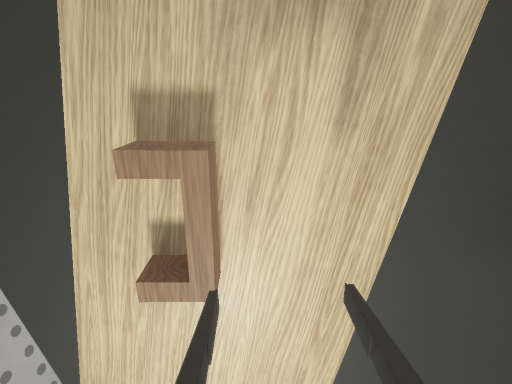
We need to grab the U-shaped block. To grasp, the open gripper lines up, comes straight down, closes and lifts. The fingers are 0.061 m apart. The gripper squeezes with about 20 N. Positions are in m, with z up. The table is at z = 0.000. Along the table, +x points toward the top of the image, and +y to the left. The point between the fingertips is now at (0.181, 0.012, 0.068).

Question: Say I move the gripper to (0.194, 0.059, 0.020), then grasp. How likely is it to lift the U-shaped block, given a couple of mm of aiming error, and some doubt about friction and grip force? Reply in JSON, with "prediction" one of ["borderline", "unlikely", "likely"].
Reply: {"prediction": "likely"}

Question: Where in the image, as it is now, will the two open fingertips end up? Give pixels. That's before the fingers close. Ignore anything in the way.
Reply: (154, 227) and (249, 223)

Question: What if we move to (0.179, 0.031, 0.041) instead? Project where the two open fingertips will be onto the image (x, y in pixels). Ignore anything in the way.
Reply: (192, 267) and (296, 262)

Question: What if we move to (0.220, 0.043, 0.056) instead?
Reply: (153, 215) and (281, 209)

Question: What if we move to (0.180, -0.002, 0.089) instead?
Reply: (247, 334) and (394, 328)

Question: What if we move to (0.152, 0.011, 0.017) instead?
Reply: (231, 279) and (317, 275)
